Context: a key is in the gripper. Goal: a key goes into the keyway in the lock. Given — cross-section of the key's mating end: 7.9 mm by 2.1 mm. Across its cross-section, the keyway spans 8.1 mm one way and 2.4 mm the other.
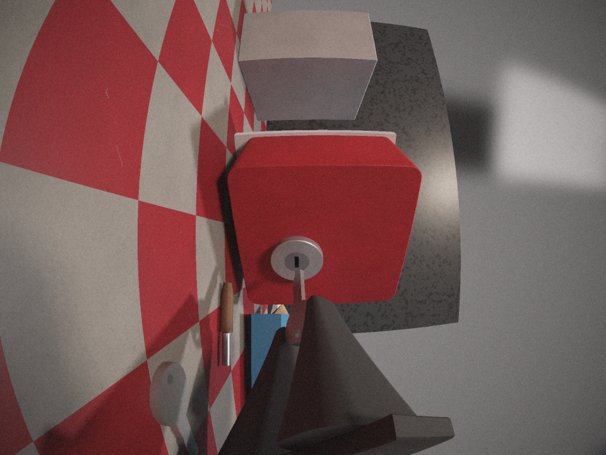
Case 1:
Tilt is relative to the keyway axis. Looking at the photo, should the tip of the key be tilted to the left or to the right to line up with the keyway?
To the right.

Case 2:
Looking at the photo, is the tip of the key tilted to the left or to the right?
To the left.

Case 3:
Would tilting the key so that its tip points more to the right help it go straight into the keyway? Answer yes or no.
yes

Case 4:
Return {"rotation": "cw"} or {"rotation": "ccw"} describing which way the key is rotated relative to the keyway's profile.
{"rotation": "cw"}

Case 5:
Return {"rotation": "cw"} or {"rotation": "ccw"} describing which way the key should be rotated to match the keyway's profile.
{"rotation": "ccw"}

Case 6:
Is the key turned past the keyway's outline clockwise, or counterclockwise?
clockwise
